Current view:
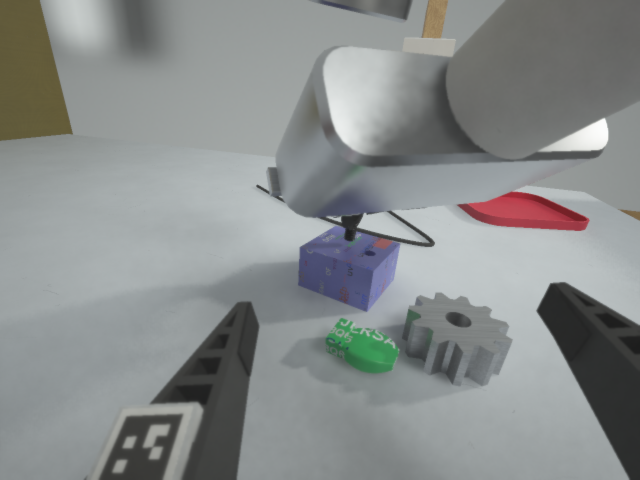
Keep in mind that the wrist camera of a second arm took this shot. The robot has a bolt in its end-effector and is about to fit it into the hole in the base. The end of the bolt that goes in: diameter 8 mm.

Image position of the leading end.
(349, 239)
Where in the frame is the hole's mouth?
(369, 253)
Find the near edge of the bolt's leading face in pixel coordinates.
(348, 241)
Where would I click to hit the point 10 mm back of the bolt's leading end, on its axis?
(351, 225)
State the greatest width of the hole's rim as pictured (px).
13
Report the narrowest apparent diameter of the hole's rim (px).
5
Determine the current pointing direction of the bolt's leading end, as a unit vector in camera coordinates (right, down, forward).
[-0.12, 0.89, 0.45]
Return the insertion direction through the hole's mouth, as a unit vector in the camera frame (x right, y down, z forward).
[-0.06, 0.90, 0.43]
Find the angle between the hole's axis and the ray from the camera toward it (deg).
64.8
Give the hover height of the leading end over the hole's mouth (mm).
4.0
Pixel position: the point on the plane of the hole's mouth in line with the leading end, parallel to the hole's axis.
(348, 244)
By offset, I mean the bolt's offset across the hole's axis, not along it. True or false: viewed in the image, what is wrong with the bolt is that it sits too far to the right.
False
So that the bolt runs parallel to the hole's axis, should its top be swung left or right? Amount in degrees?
3.4 deg left
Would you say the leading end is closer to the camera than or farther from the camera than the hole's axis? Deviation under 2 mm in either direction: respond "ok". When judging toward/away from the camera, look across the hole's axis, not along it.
Farther
